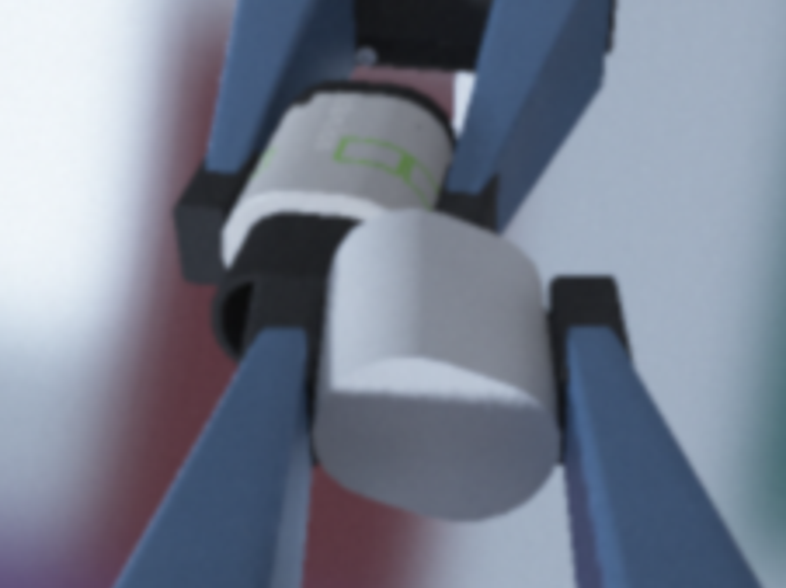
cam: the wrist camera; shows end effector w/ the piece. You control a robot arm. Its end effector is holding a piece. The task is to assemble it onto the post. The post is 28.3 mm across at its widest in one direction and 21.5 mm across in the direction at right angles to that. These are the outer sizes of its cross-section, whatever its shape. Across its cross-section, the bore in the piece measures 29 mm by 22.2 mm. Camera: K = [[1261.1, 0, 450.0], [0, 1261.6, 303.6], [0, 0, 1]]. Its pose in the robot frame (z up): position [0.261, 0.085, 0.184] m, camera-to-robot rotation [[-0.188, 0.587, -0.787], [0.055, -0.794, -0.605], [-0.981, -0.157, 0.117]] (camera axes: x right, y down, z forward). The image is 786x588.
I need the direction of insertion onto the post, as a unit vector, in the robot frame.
[-1.00, 0.00, 0.04]
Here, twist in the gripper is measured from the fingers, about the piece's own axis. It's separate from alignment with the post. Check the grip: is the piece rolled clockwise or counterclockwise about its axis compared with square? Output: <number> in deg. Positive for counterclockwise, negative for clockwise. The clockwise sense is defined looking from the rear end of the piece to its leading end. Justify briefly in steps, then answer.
Across its leading end, its midline runs from (337, 252) to (531, 323)
Square in the fingers, that would run from (330, 289) to (542, 288)
So it's rolled about 25° clockwise
=> -25
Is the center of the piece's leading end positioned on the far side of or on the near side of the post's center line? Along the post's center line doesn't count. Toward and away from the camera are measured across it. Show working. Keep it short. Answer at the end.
Leading end at (436, 288), post at (295, 330)
Gap along the axis ≈ 2.7 mm
Pushed straight on, it lands at (439, 278)
Its miss has a component of 96.5 px to the near side
Scale that way ≈ 4.96 px/mm
Offset = 96.5 / 4.96 = 19.5 mm
=> near side
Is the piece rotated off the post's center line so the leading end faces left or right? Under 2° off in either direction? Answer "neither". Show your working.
Leading end at (436, 288)
30 mm back along its center line: (437, 422)
If it were straight, that would be at (399, 421)
The difference has a component of 35.4 px right
At about 7.56 px/mm, that's 35.4 / 7.56 = 4.7 mm
Its rear end leans asin(4.7 / 30) = 9° that way, so its leading end points left
=> left
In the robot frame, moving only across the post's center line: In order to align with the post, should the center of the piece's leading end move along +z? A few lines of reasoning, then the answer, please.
Move right ≈ -18.6 mm, along [-0.03, -0.25, -0.97]
Move to the far side ≈ 19.4 mm, along [0.01, -0.97, 0.25]
z: -18.6 × -0.97 + 19.4 × 0.25 = 22.9 mm
=> yes
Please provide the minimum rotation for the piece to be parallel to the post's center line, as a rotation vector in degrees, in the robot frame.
[0, -9, -1]
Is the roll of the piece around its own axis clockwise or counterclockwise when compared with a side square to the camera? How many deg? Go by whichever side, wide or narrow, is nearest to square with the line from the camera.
25° clockwise
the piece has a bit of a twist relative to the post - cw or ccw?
cw
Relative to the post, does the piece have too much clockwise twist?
Yes.
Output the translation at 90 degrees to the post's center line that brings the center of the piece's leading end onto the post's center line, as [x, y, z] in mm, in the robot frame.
[0.8, -14.2, 22.8]
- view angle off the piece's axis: 36°
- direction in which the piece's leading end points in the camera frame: [-0.01, -0.60, 0.80]
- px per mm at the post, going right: 6.2
